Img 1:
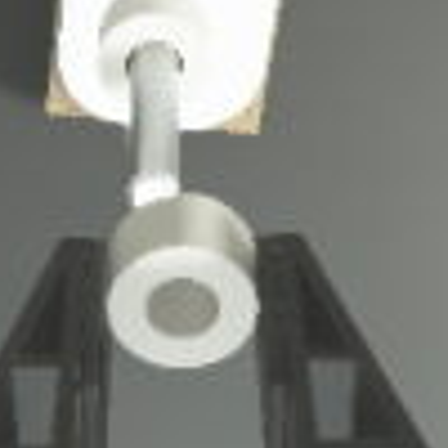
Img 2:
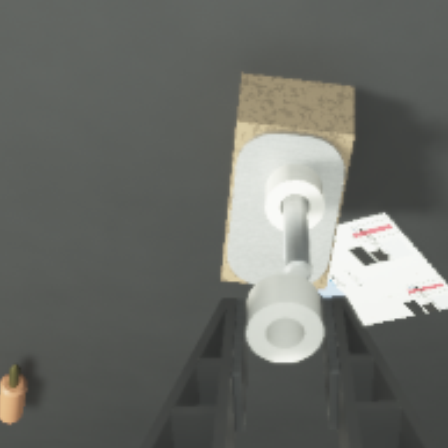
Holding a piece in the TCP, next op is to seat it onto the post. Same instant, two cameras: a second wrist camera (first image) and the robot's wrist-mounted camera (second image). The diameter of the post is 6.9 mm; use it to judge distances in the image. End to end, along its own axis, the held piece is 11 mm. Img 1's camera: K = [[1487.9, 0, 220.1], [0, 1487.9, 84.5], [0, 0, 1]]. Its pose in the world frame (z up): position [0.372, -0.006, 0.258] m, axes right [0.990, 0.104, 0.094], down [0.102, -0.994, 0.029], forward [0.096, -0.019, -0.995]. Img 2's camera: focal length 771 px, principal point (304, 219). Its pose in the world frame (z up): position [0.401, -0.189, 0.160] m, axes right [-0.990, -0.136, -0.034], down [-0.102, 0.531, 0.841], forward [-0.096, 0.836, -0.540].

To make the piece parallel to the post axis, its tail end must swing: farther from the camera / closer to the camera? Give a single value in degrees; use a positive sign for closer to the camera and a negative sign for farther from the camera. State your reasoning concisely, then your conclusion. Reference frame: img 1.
If it were straight, the piece would be seen about 36° from end-on
It's seen about 35° from end-on
Its tail end leans 36 - 35 = 1° closer to the camera, so its leading end points farther from the camera
So: -1

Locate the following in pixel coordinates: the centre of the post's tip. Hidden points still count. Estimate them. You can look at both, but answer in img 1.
(153, 197)

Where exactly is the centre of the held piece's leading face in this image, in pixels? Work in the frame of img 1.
(182, 251)

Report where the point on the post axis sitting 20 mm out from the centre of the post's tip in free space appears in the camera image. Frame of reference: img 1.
(152, 294)

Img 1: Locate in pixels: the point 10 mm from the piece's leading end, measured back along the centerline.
(182, 302)

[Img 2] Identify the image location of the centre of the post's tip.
(298, 274)

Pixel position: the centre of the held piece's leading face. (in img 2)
(284, 302)

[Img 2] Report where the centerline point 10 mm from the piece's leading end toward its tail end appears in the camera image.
(285, 329)

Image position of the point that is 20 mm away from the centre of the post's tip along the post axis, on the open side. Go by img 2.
(300, 324)

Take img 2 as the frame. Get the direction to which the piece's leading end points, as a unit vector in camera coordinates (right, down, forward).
[-0.05, -0.51, 0.86]

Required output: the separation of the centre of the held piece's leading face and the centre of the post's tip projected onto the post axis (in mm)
11.7 mm

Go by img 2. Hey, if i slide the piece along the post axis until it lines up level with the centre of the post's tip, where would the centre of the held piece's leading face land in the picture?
(283, 274)

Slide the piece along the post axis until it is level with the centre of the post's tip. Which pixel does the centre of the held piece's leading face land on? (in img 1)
(181, 196)

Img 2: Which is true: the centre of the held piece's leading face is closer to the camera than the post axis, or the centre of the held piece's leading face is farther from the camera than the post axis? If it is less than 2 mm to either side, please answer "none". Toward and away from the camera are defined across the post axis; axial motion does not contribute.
none
